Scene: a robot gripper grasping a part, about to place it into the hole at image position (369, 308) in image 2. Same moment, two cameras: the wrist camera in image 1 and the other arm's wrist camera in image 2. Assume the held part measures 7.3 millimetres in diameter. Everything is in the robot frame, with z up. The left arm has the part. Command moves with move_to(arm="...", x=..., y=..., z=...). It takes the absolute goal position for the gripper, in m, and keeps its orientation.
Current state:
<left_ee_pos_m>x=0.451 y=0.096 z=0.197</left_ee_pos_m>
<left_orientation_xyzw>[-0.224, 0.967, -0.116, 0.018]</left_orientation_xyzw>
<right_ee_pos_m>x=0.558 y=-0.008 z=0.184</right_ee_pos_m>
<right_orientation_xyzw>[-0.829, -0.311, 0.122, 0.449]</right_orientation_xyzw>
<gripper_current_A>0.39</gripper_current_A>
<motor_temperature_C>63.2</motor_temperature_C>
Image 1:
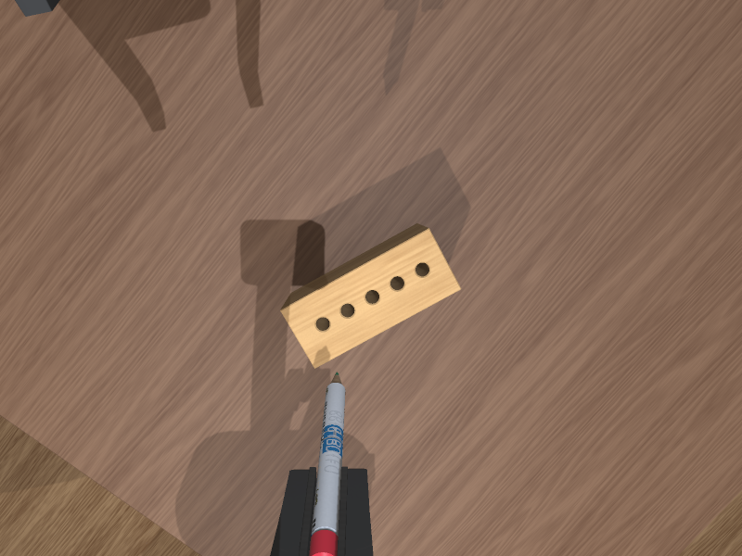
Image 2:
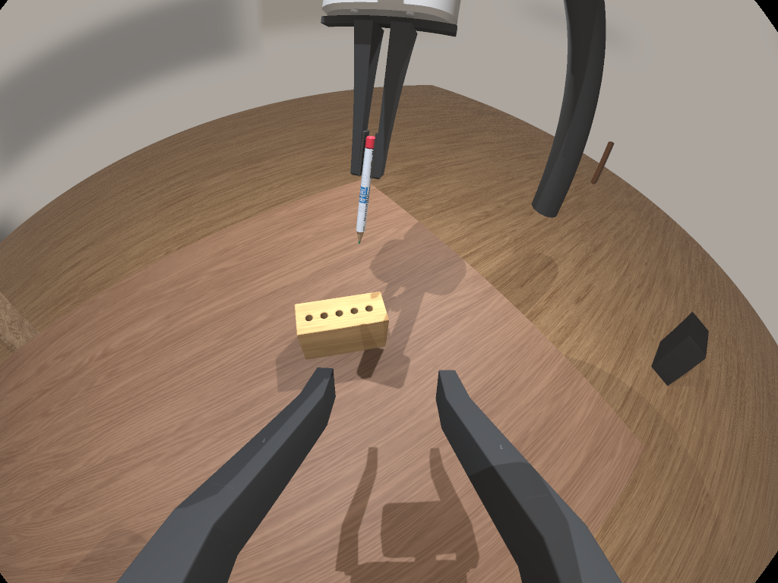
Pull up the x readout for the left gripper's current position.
0.451

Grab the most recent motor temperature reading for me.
63.2 C

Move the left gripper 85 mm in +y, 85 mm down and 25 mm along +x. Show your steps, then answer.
Now at x=0.451 y=0.096 z=0.197
Move by x=0.025 y=0.085 z=-0.085
x: 0.451 + 0.025 = 0.476
y: 0.096 + 0.085 = 0.181
z: 0.197 - 0.085 = 0.112
Answer: move_to(arm="left", x=0.476, y=0.181, z=0.112)
